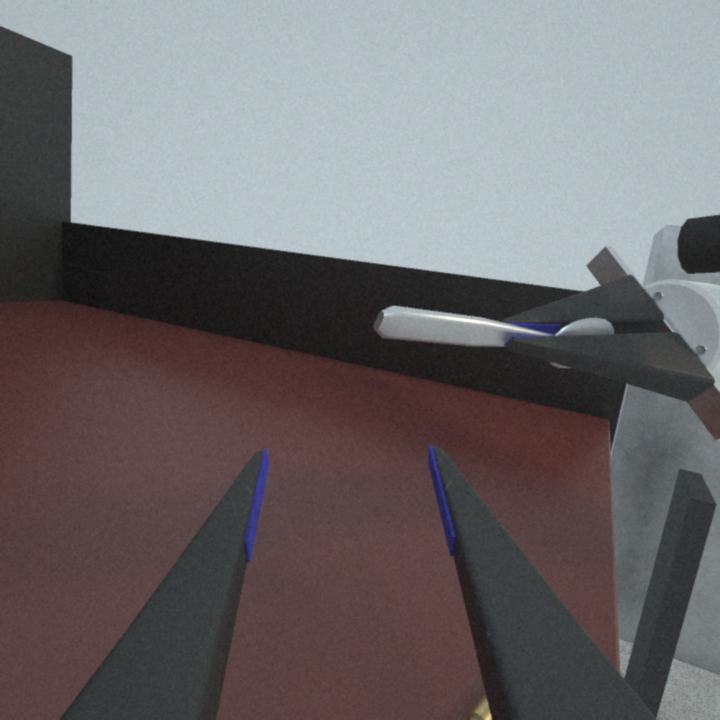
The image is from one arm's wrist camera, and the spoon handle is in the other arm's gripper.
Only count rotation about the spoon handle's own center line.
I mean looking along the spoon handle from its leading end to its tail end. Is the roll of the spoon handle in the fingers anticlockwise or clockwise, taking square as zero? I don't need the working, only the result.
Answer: anticlockwise
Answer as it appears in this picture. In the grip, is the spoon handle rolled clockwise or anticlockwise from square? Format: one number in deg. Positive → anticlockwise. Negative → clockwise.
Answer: 15
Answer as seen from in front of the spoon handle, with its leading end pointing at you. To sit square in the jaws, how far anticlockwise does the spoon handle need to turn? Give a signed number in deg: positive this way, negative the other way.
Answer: -15
